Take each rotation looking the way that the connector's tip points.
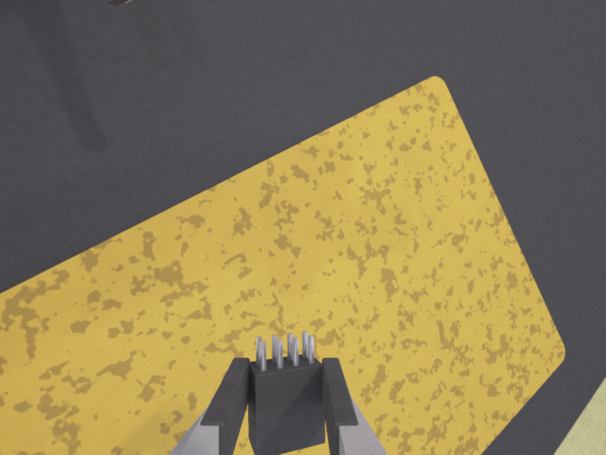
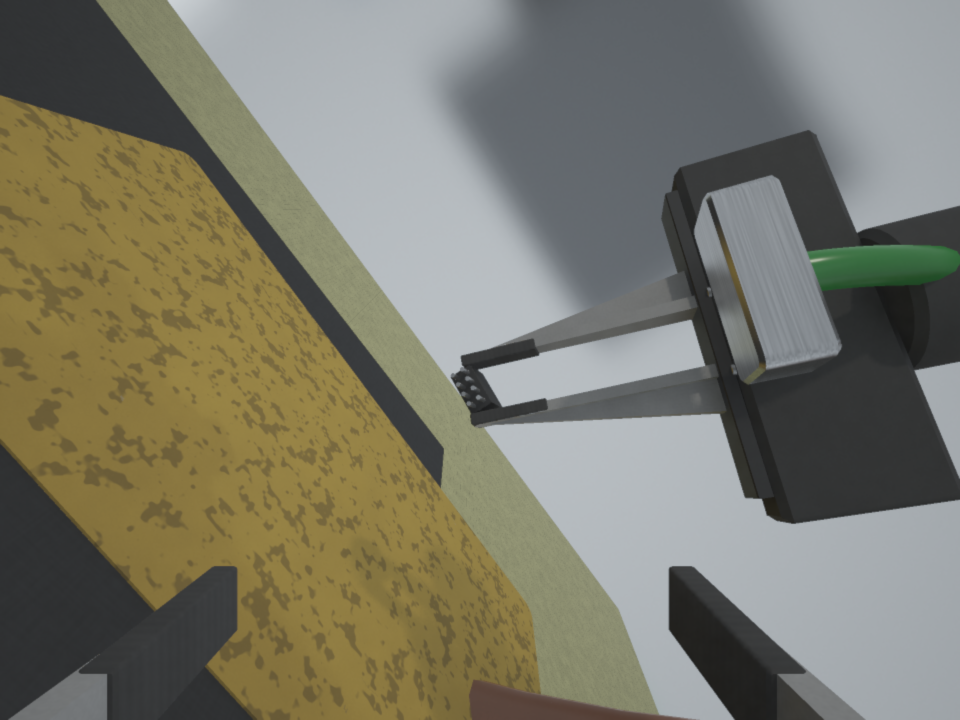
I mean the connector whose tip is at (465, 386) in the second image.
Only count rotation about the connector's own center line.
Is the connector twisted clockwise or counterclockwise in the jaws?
Clockwise

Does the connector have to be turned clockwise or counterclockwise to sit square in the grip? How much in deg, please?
20° counterclockwise
